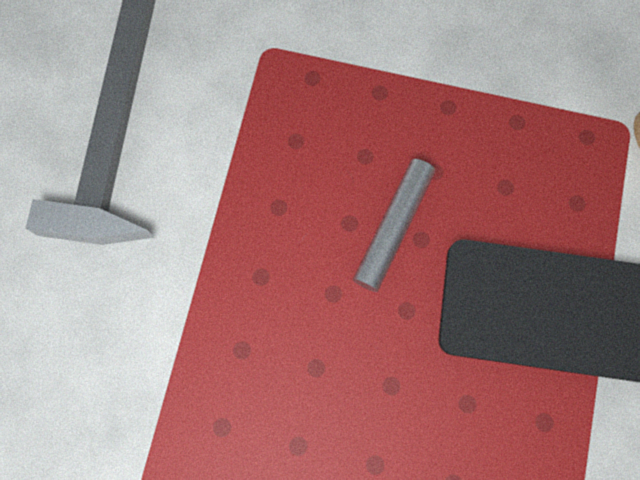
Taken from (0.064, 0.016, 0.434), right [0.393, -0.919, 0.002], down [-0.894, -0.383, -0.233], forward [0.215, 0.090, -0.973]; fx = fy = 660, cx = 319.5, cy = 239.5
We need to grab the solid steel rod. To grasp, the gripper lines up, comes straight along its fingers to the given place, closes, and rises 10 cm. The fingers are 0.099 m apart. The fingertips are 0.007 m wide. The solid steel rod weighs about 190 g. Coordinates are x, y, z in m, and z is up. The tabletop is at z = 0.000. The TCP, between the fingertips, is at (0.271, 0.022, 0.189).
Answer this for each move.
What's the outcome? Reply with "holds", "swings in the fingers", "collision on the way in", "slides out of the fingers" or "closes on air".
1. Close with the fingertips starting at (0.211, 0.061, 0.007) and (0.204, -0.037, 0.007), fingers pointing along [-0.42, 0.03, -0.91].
holds
